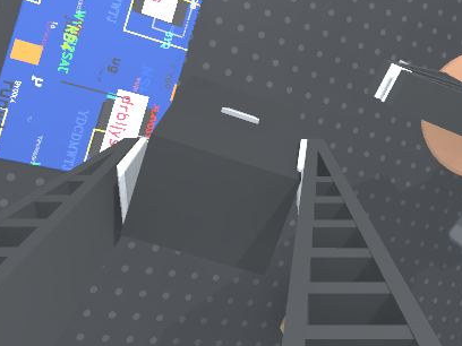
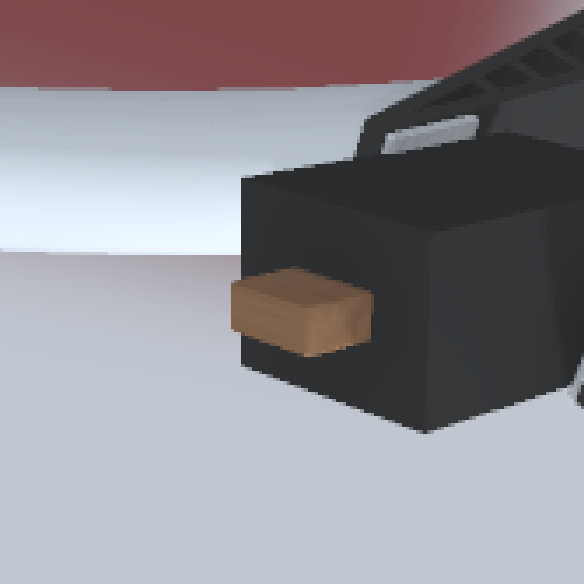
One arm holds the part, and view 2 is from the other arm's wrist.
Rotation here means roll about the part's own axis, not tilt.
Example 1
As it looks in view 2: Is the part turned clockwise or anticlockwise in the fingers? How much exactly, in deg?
Anticlockwise, 20°

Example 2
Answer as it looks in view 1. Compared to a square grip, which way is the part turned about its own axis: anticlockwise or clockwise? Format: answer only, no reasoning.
Clockwise
